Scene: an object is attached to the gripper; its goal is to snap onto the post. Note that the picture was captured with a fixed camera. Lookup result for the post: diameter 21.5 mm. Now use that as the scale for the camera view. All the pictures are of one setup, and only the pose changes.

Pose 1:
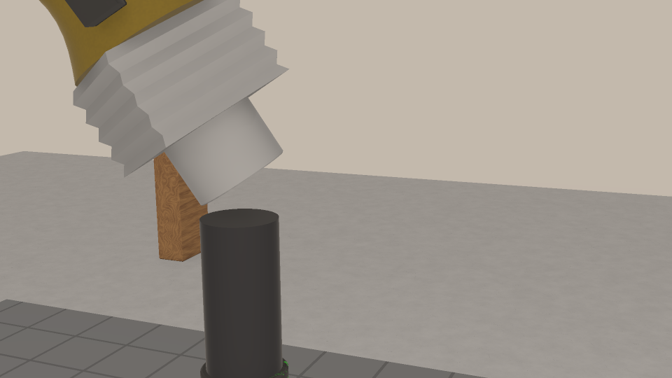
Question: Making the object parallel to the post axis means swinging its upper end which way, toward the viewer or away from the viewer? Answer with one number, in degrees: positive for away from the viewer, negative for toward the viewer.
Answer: -6.9
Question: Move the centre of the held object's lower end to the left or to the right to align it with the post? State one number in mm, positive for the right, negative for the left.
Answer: -1
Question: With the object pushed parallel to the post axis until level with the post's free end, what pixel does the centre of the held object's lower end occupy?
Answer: (243, 212)

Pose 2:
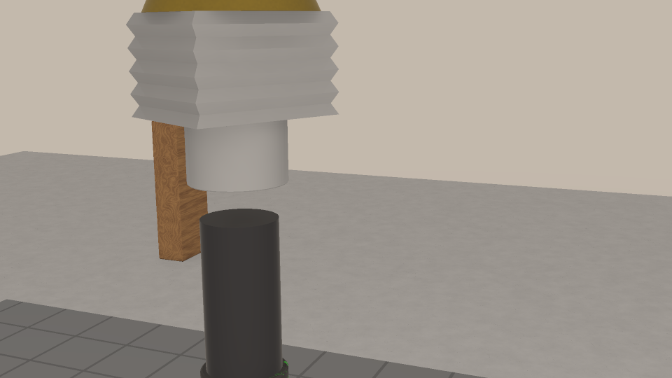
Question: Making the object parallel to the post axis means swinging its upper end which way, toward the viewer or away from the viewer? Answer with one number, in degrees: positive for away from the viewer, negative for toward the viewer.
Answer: 0.0
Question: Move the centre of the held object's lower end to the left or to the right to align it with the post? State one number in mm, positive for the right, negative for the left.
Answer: 0
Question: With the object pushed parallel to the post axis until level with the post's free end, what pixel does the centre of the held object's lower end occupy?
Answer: (239, 217)

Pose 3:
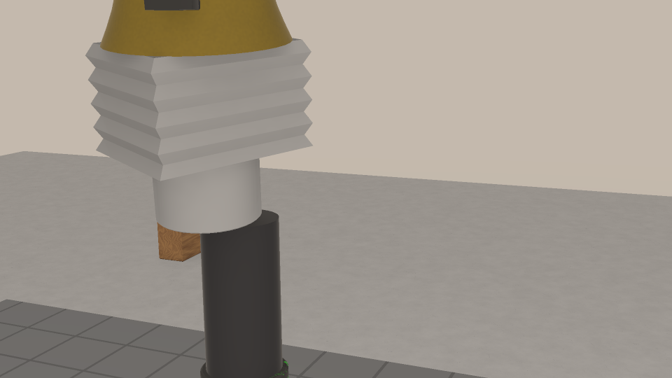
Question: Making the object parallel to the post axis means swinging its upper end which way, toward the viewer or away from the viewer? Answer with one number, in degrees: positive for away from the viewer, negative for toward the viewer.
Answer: 6.6
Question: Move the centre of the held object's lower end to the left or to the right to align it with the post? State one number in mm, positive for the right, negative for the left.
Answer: 8
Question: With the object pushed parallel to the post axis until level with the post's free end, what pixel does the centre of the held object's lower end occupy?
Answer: (209, 226)
